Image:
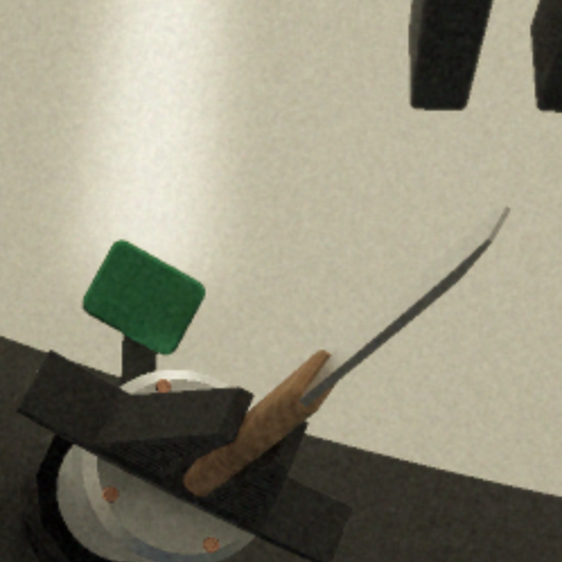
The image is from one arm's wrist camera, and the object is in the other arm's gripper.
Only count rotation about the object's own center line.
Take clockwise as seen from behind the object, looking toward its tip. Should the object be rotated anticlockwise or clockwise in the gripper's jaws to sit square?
clockwise
